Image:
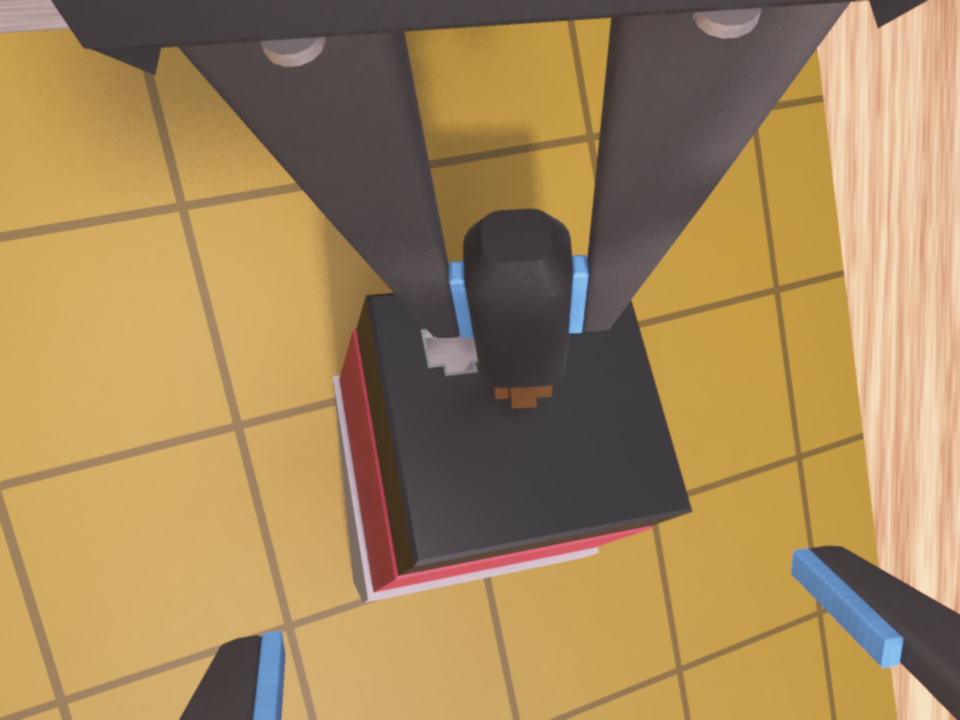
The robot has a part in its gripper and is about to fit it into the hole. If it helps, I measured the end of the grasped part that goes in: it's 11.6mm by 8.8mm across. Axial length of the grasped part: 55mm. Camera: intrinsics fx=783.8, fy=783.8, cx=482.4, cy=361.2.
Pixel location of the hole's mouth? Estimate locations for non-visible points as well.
(455,345)

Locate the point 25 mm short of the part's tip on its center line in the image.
(520,329)

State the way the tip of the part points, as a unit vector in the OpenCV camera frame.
[0.06, 0.42, 0.91]

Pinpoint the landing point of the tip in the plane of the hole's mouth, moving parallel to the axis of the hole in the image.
(518,388)

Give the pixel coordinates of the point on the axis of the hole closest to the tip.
(458,339)

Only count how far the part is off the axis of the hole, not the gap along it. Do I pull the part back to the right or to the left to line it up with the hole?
left

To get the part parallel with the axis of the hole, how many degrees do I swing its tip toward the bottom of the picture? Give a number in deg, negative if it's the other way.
-4

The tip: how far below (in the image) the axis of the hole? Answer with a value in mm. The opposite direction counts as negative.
+8

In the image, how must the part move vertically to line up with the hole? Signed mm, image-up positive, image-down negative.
+8 mm

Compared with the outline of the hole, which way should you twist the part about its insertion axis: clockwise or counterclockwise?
Twist it counterclockwise.

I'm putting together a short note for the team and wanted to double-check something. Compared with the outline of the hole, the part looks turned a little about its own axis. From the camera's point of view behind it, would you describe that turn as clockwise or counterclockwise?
Clockwise

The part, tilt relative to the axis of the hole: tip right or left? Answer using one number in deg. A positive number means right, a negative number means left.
+18

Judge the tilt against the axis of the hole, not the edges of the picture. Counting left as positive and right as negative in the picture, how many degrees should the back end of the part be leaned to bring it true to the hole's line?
-18°
